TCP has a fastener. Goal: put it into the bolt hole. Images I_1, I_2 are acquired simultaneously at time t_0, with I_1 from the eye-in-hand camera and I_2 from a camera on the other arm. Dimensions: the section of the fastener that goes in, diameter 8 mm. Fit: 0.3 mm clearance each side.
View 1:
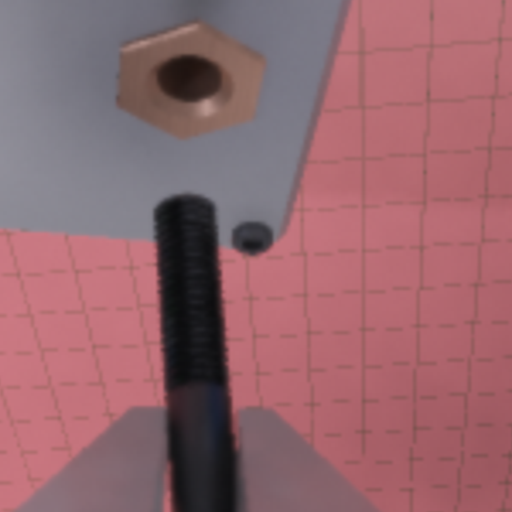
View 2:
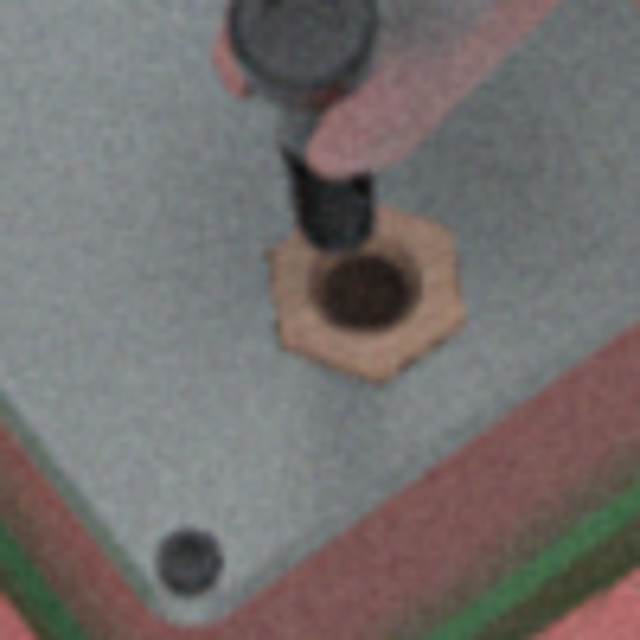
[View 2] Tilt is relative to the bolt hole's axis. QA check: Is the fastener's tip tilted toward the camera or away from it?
The tip is tilted 8° away from the camera.
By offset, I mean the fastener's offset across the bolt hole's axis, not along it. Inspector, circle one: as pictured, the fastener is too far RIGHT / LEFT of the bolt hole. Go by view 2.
Left
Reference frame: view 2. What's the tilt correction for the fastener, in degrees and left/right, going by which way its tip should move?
2° left
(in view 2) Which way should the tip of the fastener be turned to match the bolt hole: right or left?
Left
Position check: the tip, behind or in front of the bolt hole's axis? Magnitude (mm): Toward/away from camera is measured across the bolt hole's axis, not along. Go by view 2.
In front, 1.9 mm
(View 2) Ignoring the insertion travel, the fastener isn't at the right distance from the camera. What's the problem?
It's too close to the camera.
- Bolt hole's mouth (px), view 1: (189, 87)
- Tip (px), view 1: (184, 209)
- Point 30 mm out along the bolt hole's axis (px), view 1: (181, 276)
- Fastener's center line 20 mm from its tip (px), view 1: (194, 355)
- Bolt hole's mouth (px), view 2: (365, 284)
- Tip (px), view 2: (336, 217)
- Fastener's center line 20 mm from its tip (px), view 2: (323, 141)
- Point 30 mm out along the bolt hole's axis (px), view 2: (355, 134)
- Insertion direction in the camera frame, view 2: [0.12, 0.54, 0.84]
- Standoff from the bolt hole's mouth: 17.7 mm
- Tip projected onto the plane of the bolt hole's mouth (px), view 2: (343, 302)
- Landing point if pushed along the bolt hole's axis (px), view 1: (188, 103)
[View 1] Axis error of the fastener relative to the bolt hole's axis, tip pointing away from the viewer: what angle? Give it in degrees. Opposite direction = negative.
-7
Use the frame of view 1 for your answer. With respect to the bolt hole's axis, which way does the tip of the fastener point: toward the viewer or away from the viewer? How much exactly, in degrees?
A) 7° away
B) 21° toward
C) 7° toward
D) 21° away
C
